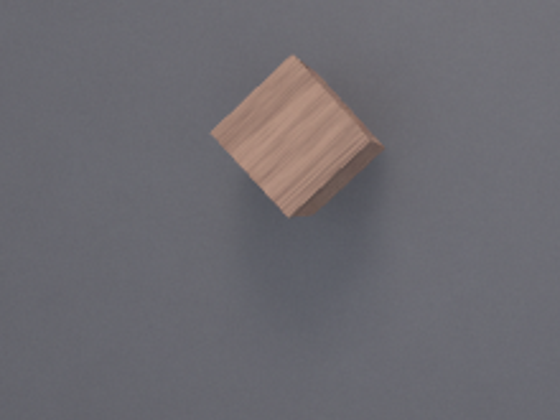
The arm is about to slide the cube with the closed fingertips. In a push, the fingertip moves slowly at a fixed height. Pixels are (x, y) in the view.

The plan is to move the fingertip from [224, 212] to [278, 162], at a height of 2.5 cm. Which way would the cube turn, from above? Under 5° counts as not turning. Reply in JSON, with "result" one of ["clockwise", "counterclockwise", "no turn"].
{"result": "no turn"}
